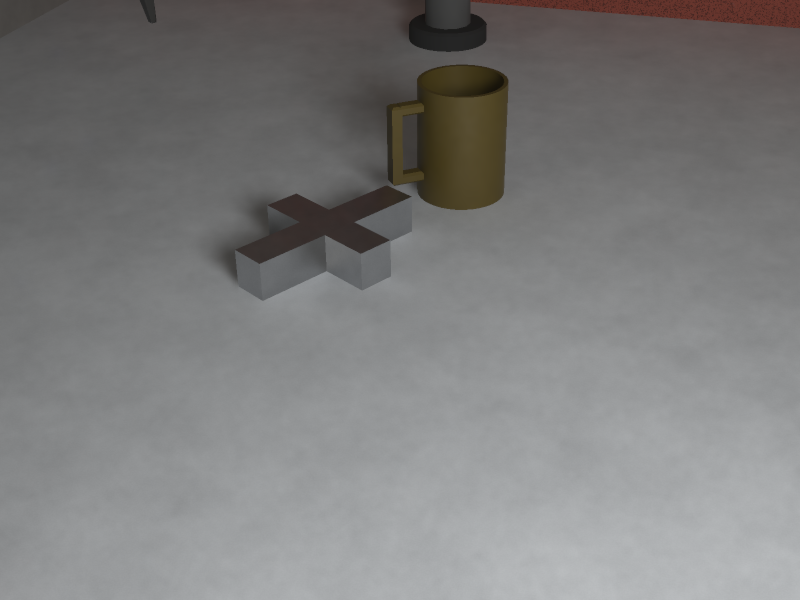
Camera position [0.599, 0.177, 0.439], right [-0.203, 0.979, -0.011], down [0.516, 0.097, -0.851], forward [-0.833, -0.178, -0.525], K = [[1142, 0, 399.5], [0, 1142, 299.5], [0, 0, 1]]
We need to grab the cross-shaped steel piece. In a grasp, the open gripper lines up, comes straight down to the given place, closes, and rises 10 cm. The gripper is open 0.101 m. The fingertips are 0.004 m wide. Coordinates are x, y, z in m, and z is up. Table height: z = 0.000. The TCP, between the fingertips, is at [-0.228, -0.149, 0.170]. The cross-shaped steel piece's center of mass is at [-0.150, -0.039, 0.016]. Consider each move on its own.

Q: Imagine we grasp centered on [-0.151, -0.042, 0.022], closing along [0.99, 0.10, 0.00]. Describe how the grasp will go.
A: It's held firmly, and lifts cleanly.

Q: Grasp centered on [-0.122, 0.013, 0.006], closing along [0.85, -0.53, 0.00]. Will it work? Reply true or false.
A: false

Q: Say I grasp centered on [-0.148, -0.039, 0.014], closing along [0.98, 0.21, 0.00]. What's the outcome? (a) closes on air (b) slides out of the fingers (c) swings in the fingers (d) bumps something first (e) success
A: e

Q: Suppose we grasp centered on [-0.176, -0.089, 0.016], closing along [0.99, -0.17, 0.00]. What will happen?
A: It slips out as the fingers close.

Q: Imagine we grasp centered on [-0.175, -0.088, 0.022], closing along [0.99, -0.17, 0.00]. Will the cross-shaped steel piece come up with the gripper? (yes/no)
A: no

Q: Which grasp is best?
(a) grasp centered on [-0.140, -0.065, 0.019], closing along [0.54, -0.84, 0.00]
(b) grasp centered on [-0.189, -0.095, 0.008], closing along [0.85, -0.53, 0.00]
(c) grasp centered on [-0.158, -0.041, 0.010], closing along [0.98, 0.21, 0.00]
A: (c)

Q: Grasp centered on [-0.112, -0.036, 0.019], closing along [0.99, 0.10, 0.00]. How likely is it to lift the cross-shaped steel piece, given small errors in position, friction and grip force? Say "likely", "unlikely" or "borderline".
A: unlikely

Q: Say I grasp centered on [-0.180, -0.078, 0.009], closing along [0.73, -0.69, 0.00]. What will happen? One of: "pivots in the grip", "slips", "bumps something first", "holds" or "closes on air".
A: pivots in the grip
